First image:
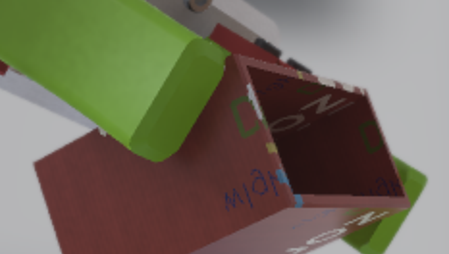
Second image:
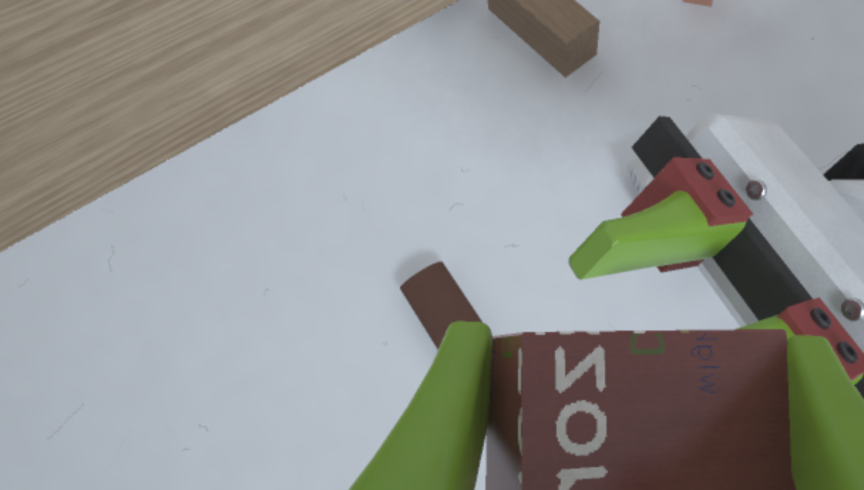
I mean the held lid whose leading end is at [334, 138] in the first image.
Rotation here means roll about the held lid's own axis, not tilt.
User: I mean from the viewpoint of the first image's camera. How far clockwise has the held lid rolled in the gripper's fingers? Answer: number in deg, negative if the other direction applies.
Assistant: -19
